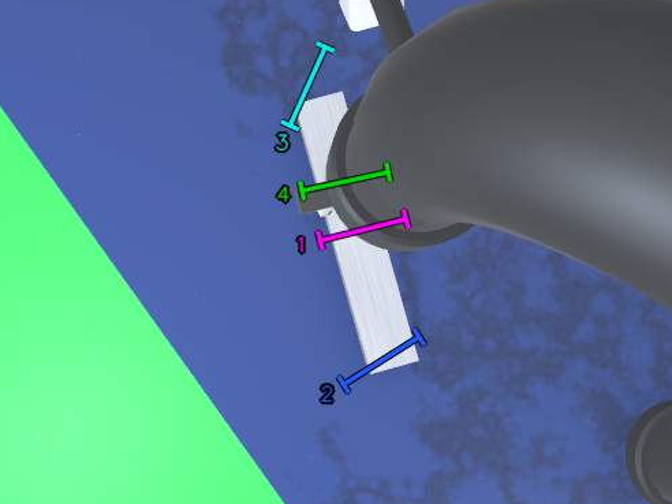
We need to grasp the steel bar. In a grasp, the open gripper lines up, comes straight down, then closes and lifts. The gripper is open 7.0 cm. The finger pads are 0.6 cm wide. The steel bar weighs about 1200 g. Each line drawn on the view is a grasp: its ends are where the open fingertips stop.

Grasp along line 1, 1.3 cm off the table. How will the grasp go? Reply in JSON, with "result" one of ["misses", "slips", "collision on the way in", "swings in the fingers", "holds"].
{"result": "holds"}
